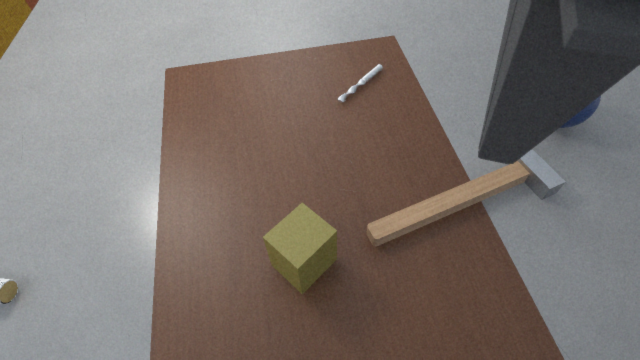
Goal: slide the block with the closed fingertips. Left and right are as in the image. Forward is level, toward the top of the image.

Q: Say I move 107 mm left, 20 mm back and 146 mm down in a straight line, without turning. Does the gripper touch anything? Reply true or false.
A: false
